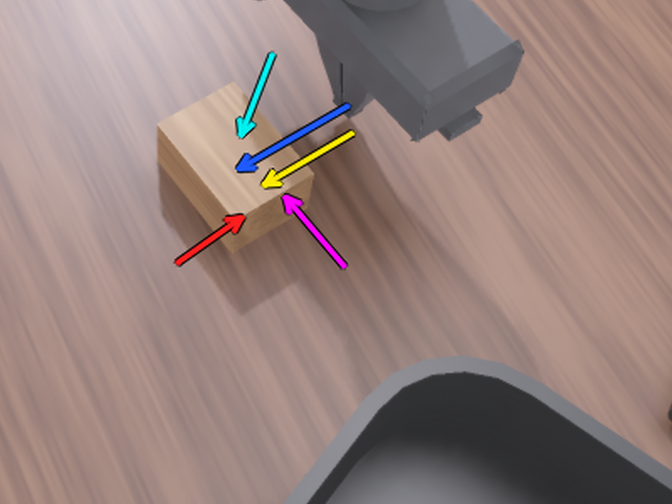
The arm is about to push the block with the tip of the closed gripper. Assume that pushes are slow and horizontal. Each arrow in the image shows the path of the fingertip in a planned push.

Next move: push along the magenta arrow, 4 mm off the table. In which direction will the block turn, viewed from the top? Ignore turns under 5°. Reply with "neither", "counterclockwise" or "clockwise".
counterclockwise
